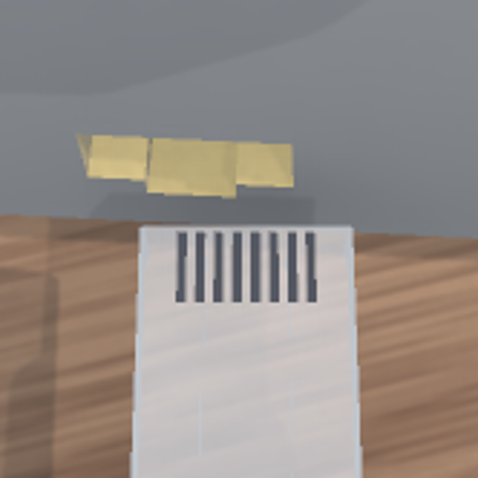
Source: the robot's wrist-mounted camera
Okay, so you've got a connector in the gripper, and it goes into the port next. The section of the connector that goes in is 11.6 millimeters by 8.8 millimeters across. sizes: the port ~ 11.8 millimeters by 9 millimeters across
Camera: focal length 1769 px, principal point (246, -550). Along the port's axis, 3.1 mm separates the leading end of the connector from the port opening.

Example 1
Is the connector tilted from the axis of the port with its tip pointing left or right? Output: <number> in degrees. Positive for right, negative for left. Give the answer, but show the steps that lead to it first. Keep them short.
Tip at (246, 240)
10 mm back along its center line: (246, 441)
If it were straight, that would be at (235, 440)
The difference has a component of 11.0 px right
At about 19.1 px/mm, that's 11.0 / 19.1 = 0.6 mm
Its back end leans asin(0.6 / 10) = 3° that way, so its tip points left
Answer: -3

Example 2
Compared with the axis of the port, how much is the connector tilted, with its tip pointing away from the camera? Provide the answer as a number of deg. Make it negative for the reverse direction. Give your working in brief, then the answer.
If it were straight, the connector would be seen about 73° from end-on
It's seen about 75° from end-on
Its back end leans 75 - 73 = 2° away from the camera, so its tip points toward the camera
Answer: -2

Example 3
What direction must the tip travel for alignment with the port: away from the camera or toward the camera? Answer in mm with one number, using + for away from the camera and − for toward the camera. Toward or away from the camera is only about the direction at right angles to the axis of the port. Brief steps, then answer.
Tip at (246, 240), port at (187, 161)
Gap along the axis ≈ 3.1 mm
Pushed straight in, it lands at (249, 183)
Its miss has a component of 17.8 px away from the camera
Scale that way ≈ 6.04 px/mm
Offset = 17.8 / 6.04 = 2.9 mm
Answer: -2.9

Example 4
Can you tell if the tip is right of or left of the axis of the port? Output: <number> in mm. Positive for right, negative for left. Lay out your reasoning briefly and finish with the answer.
Tip at (246, 240), port at (187, 161)
Gap along the axis ≈ 3.1 mm
Pushed straight in, it lands at (249, 183)
Its miss has a component of 63.6 px right
Scale that way ≈ 17.69 px/mm
Offset = 63.6 / 17.69 = 3.6 mm
Answer: 3.6

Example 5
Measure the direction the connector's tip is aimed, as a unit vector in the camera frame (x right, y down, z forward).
[0.00, -0.77, 0.64]

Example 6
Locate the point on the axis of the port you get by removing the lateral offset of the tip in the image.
(182, 219)

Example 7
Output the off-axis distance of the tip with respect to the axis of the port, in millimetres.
4.6
